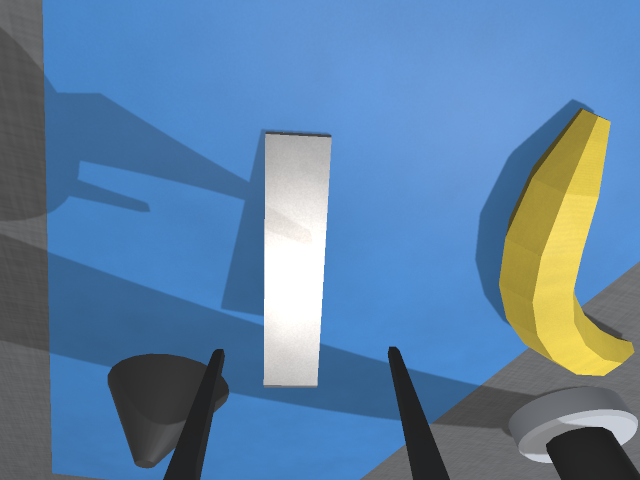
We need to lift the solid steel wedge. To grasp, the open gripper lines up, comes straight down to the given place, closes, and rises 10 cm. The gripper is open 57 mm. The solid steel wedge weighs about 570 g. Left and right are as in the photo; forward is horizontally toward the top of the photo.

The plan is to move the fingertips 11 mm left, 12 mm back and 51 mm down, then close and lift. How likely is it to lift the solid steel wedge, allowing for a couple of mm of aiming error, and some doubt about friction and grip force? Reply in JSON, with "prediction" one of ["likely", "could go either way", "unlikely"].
{"prediction": "likely"}

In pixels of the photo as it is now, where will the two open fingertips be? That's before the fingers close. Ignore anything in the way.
(225, 277) and (344, 276)

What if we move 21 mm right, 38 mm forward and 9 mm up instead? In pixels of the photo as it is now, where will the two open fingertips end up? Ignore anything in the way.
(274, 292) and (489, 290)

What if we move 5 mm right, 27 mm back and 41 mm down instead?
(260, 312) and (377, 311)
